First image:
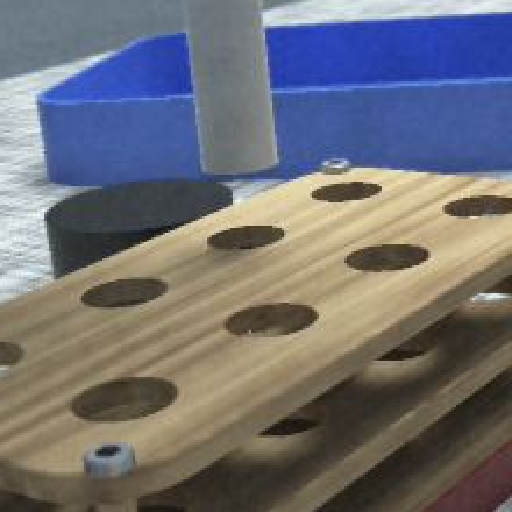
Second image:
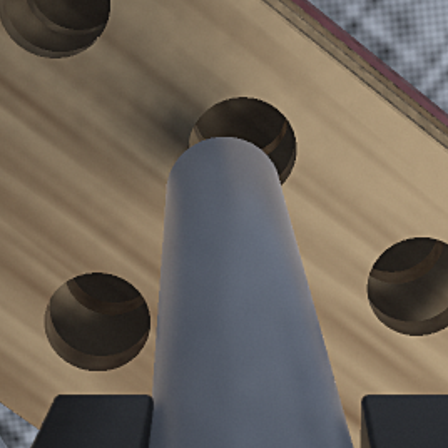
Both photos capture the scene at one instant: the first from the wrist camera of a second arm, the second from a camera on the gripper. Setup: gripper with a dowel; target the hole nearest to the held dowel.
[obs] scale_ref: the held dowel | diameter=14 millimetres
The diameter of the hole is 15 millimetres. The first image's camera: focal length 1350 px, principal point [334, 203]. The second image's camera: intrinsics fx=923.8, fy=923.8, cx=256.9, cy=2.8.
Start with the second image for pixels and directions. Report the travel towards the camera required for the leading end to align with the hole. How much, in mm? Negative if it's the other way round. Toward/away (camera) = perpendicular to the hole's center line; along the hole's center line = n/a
+0.5
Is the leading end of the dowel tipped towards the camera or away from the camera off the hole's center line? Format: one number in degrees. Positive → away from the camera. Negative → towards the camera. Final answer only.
-0.1
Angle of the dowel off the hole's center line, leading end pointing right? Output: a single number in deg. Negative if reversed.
-2.1
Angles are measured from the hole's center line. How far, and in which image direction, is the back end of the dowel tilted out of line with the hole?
2.1° to the right
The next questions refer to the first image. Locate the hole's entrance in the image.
[246, 237]
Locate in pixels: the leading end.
[240, 165]
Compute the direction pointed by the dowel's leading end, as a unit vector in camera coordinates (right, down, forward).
[0.09, 0.97, 0.24]
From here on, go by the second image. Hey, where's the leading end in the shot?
[223, 191]
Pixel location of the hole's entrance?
[242, 149]
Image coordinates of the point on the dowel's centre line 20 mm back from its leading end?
[230, 263]
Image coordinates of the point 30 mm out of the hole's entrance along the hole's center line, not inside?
[248, 239]
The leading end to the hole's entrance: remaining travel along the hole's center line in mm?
14.6 mm
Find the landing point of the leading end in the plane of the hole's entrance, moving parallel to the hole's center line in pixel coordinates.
[223, 153]
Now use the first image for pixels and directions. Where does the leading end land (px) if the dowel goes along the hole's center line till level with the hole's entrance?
[248, 241]
